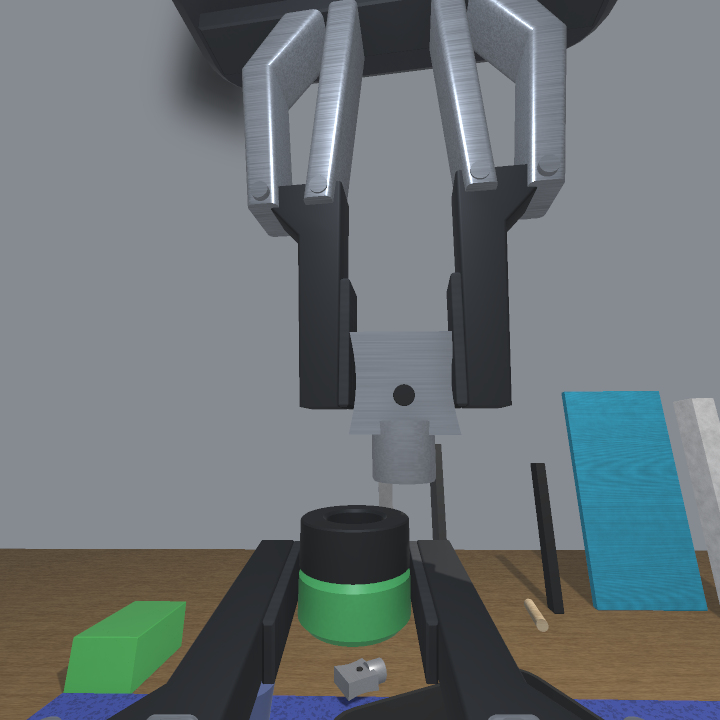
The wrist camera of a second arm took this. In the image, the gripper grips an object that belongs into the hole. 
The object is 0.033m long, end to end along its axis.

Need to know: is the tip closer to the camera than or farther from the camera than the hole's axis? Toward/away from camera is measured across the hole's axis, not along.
closer
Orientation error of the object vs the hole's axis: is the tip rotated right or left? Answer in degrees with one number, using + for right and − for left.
0.0
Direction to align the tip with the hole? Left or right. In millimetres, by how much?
11.9 mm left
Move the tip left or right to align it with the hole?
left
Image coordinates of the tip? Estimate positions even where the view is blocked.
(404, 479)
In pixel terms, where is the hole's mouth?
(355, 515)
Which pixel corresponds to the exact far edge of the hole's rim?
(356, 509)
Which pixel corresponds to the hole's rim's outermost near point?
(353, 523)
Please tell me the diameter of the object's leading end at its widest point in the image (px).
60
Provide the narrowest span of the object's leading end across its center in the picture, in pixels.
8
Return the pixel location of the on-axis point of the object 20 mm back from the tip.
(402, 391)
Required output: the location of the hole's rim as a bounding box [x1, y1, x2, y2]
[326, 509, 384, 523]
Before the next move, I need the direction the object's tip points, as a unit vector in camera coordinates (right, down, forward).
[0.00, 0.98, -0.19]
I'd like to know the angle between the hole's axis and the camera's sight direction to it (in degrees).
77.5
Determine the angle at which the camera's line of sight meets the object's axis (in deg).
82.5
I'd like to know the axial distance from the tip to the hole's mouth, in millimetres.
11.1
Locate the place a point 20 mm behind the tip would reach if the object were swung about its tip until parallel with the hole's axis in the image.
(402, 391)
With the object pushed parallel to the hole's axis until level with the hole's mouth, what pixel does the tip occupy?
(405, 532)
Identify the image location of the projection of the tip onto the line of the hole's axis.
(355, 471)
